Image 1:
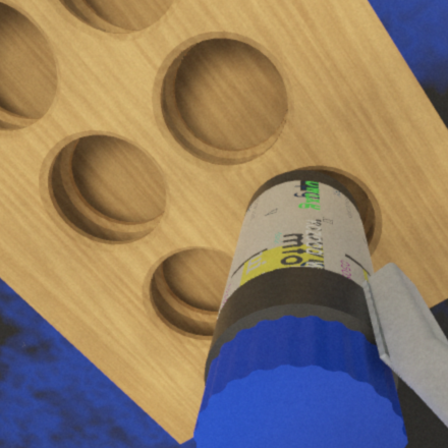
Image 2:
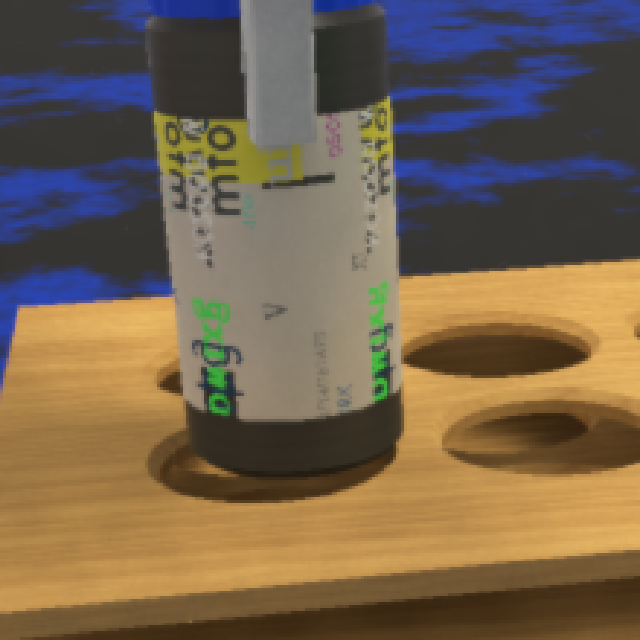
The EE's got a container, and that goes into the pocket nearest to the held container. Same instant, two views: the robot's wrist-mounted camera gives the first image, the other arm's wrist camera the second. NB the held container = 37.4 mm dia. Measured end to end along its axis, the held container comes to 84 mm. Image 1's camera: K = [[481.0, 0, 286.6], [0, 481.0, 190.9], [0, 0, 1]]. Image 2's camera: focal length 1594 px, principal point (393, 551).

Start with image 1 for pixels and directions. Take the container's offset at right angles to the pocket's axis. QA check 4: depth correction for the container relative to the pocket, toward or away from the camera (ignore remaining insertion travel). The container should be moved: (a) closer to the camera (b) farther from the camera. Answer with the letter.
b

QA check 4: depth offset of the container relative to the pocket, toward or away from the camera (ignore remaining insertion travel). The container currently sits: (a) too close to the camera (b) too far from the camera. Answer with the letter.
a

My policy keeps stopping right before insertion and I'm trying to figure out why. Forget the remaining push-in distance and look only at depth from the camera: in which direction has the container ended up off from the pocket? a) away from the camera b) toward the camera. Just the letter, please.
b

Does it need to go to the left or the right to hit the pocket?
right

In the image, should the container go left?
No

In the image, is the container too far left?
Yes
